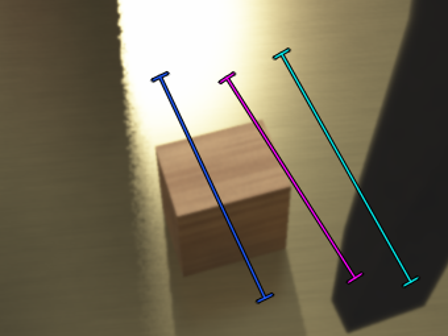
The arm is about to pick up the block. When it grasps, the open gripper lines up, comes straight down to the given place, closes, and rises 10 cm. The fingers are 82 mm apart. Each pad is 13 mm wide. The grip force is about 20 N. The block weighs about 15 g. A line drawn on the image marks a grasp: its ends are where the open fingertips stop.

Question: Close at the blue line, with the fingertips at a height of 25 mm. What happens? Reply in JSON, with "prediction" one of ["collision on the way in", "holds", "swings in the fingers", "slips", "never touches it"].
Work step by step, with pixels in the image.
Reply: Open fingertips: (160, 76) and (264, 298)
Way in: clear.
The fingers overlap it by 8 mm from their tips.
Width at the pads: 24 mm
Once gripped, the pads press on it head-on.
Weight: about 15 g
Center of mass: (222, 198), 3 mm horizontally from the middle of where it's gripped
The pads can hold that.
Answer: {"prediction": "holds"}
